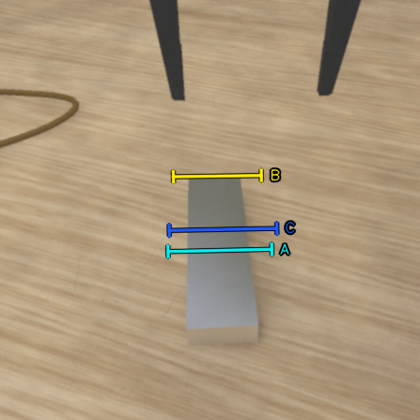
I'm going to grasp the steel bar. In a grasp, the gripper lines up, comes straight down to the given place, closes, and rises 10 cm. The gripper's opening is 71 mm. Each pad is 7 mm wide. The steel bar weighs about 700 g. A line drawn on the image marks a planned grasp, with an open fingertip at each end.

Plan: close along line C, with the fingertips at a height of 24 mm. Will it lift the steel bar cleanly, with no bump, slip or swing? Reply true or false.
false
